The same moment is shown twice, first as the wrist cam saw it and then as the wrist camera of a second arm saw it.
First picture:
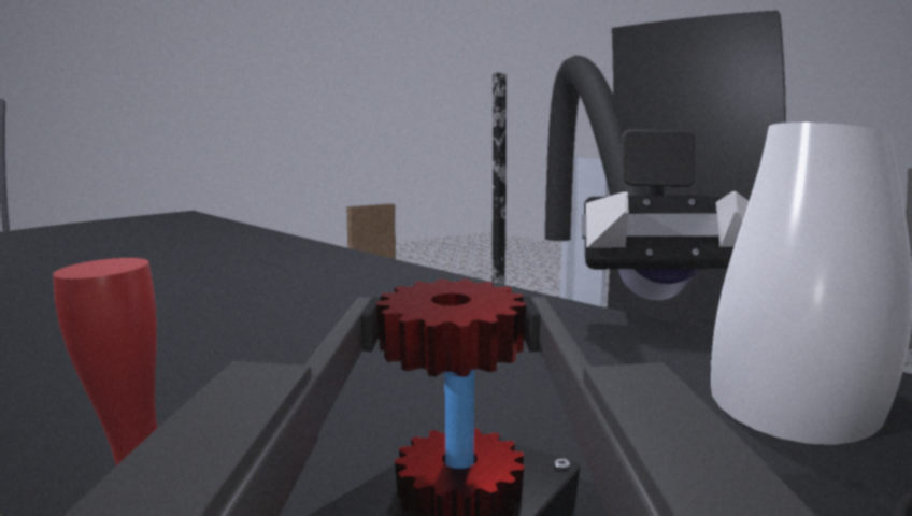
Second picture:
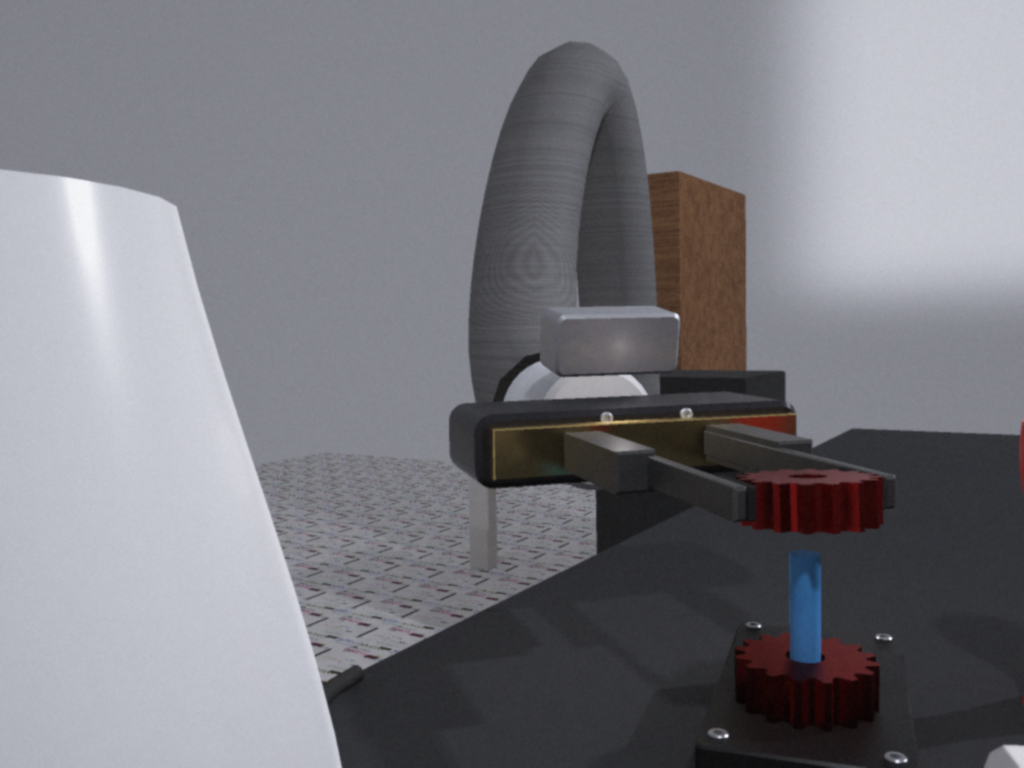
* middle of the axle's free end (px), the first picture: (459,370)
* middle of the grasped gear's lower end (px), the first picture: (451,344)
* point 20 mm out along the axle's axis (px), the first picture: (459,301)
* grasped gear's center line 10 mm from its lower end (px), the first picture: (451,309)
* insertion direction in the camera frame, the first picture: [0.00, 0.98, 0.18]
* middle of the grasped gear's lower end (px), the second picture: (809,522)
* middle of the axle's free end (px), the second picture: (805,553)
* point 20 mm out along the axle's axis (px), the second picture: (805,482)
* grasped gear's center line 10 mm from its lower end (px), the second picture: (807,486)
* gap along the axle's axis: 8.3 mm
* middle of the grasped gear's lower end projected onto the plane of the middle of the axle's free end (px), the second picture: (809,551)
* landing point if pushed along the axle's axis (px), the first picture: (451,373)

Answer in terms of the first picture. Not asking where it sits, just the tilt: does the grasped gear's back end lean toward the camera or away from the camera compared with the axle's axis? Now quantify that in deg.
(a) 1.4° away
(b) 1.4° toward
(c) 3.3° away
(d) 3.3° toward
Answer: d

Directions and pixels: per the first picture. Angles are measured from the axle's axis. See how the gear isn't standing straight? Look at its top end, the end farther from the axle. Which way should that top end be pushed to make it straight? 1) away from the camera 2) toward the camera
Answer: 1

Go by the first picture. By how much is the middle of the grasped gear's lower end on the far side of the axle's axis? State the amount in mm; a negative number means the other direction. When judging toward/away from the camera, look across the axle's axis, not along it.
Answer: -1.5

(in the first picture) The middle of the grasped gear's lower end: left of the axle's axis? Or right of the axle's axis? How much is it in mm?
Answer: 2.2 mm left

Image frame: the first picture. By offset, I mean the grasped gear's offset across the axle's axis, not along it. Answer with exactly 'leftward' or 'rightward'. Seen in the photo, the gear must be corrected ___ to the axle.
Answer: rightward
